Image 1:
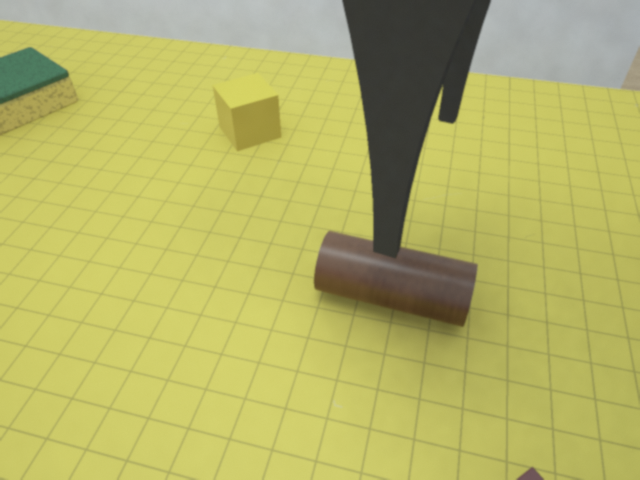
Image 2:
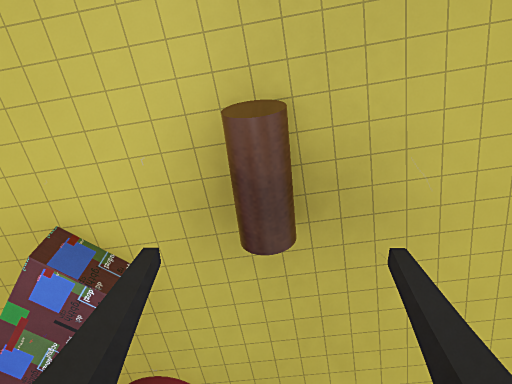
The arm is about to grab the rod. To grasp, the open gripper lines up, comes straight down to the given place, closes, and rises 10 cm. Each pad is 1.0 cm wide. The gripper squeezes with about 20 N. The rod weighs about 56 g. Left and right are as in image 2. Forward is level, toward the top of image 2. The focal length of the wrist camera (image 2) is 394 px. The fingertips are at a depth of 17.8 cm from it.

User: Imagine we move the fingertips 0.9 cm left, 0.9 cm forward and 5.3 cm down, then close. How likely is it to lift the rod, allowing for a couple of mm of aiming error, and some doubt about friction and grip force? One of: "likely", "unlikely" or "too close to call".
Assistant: unlikely

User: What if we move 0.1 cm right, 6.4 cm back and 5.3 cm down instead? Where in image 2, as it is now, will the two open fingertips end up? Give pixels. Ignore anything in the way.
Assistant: [192, 286] and [352, 287]

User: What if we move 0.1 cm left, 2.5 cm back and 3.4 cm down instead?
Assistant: [178, 254] and [363, 255]
